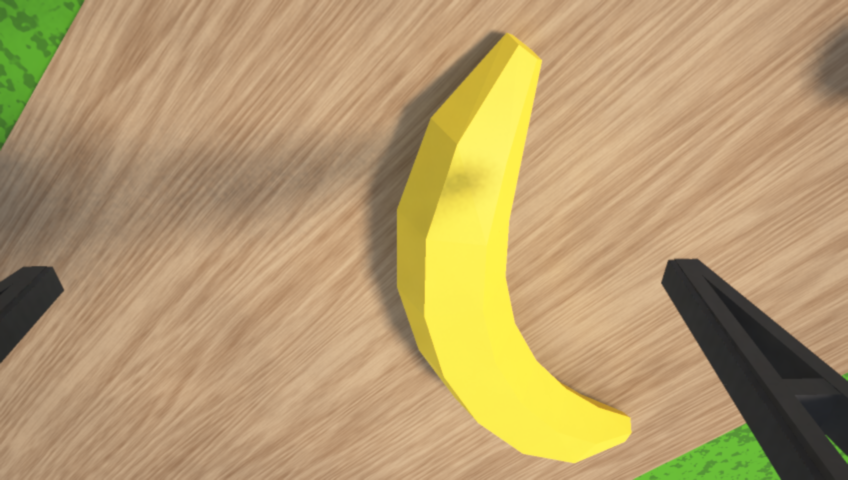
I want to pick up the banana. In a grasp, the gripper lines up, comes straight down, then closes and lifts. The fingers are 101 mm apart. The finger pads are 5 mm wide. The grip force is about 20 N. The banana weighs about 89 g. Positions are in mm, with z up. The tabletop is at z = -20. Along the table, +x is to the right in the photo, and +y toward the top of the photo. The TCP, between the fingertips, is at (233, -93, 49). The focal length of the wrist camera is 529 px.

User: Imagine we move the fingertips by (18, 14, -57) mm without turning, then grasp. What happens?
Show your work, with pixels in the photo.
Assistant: Open fingertips: (243, 87) and (661, 82)
Their height above the table: 12 mm
Way in: clear.
The fingers overlap it by 4 mm from their tips.
They meet a corner or a slope.
That's too steep for friction to hold.
Answer: It slips out of the fingers as they lift.
